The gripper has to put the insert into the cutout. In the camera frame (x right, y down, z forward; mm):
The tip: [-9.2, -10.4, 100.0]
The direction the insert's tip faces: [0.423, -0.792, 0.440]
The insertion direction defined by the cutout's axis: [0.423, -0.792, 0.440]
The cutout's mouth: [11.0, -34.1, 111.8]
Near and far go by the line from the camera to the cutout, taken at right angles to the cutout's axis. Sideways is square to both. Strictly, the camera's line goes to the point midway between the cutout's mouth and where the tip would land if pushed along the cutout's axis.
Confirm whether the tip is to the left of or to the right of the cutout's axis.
Left

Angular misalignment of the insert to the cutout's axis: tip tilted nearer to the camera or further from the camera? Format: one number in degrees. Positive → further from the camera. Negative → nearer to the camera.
0

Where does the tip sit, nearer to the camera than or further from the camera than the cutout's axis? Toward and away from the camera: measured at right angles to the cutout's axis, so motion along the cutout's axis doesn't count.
Further
